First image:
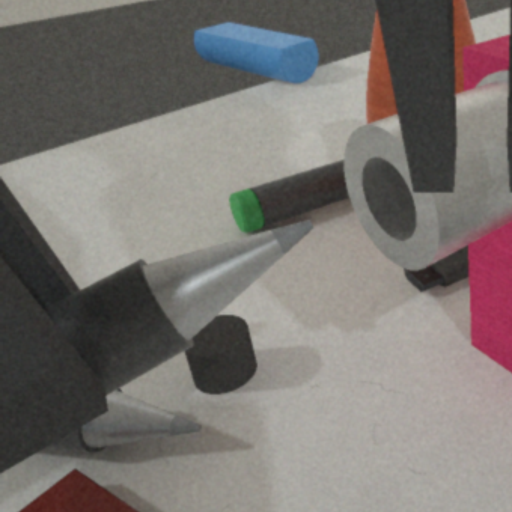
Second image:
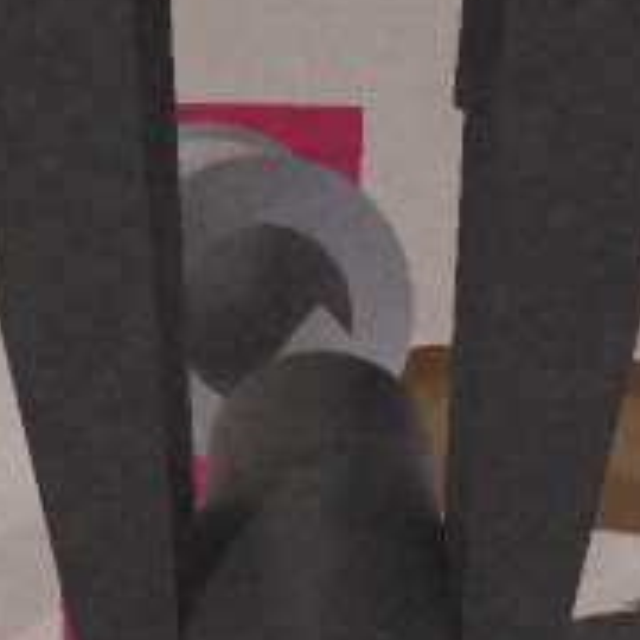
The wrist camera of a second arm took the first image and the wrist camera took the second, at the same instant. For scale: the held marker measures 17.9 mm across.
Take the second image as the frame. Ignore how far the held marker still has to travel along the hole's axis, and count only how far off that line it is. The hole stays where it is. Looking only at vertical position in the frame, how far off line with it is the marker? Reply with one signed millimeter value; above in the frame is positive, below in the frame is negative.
+2.9 mm
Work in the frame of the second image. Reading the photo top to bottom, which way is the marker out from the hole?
Toward the top
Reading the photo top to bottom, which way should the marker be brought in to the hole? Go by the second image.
Toward the bottom
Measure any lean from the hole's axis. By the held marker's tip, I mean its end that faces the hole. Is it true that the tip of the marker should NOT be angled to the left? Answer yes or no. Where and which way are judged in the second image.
no
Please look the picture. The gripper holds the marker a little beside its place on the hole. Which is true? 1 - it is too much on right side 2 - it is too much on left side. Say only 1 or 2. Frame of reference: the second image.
1
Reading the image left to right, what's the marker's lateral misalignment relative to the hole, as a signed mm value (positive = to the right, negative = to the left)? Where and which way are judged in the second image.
+1.7 mm
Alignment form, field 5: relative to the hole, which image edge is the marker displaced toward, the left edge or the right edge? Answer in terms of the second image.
Right edge
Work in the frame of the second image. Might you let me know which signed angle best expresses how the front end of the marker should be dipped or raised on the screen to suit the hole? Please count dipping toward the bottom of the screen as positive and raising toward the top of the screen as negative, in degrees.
+14.4°
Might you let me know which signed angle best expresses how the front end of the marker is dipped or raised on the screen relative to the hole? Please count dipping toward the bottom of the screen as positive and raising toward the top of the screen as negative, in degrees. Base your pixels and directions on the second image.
-14.4°
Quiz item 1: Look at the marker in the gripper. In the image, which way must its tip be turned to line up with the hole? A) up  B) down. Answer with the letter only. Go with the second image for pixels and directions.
B
